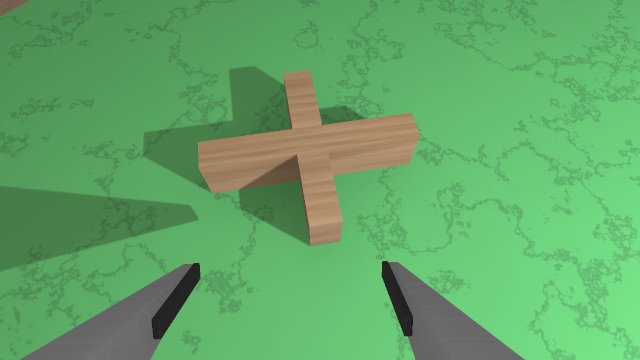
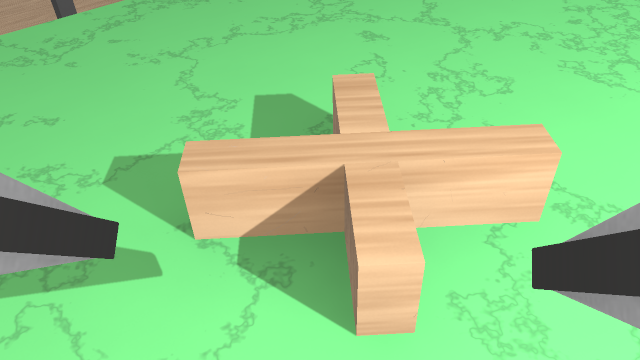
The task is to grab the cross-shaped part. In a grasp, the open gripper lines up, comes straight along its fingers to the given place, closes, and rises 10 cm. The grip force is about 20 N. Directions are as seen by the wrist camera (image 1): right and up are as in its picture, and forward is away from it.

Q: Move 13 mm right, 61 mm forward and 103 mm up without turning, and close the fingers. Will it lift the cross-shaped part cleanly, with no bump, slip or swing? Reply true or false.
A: false
